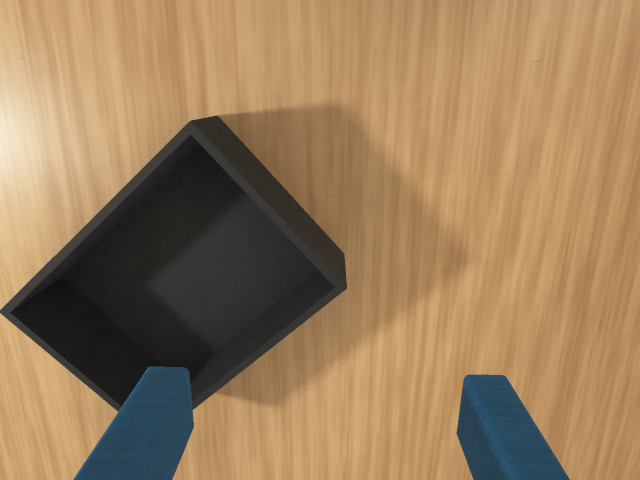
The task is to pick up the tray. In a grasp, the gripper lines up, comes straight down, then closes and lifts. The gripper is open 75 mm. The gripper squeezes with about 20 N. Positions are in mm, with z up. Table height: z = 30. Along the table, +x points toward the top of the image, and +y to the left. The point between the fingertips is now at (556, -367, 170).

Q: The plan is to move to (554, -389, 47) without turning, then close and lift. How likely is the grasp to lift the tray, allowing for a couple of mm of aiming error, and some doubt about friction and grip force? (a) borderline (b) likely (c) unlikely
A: b

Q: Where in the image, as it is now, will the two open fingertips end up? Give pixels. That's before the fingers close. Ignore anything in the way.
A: (300, 256) and (438, 259)
